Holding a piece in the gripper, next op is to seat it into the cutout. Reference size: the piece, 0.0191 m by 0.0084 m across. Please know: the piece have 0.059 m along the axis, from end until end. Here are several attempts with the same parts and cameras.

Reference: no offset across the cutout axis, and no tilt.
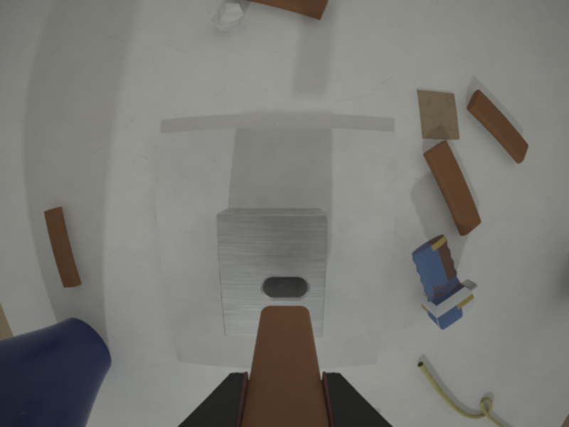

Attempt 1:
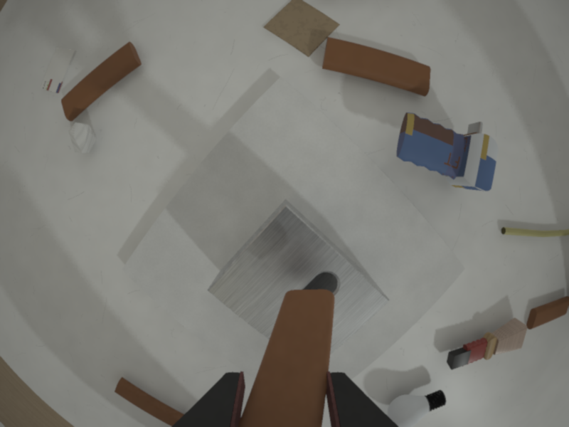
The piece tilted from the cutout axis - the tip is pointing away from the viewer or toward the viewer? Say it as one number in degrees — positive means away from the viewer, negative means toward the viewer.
-8.7
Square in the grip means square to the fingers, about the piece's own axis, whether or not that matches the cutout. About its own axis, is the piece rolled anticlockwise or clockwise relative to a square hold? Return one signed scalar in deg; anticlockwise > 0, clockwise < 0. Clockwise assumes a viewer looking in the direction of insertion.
+7.8
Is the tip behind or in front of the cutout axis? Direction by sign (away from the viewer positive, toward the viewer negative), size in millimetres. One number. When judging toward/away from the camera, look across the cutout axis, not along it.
-5.2
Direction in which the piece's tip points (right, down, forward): [0.19, -0.33, 0.93]
